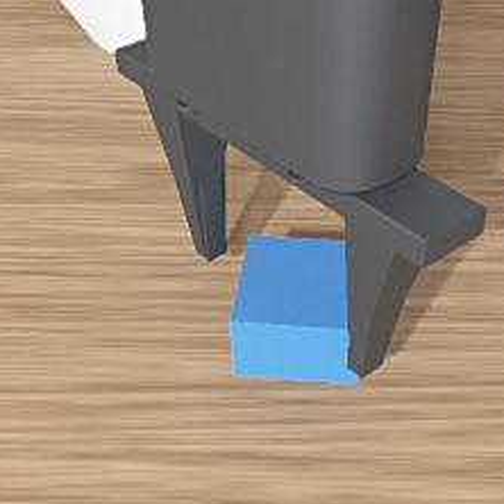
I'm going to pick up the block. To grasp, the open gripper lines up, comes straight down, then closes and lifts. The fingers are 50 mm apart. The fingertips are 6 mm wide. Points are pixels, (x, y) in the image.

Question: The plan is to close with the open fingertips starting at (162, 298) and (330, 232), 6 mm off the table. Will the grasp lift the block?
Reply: No.
